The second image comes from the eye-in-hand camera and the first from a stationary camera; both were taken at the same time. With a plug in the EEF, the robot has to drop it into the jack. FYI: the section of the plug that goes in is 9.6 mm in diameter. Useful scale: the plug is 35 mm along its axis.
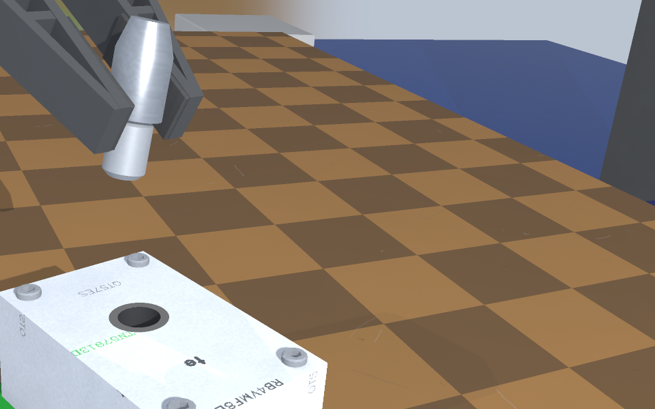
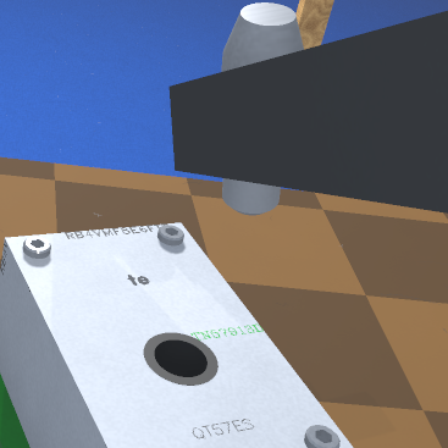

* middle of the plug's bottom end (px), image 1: (122, 176)
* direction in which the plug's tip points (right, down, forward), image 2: [0.02, 0.85, 0.53]
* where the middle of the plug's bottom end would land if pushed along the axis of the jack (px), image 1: (120, 317)
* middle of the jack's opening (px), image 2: (180, 358)
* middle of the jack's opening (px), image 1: (139, 317)
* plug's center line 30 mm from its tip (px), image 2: (264, 46)

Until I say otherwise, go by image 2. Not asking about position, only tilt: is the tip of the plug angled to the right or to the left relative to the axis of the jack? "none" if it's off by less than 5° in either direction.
right

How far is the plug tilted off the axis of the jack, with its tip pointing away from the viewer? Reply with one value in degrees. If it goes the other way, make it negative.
7

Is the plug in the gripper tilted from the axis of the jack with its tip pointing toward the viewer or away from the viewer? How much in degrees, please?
away, 7°
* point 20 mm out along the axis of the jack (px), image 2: (203, 273)
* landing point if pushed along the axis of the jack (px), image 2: (203, 364)

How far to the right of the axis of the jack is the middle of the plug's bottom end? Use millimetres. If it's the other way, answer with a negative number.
4.4

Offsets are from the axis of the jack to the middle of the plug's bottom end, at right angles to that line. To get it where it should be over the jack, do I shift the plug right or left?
left
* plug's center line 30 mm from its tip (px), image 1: (145, 45)
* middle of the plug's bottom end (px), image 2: (249, 203)
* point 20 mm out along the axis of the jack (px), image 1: (140, 242)
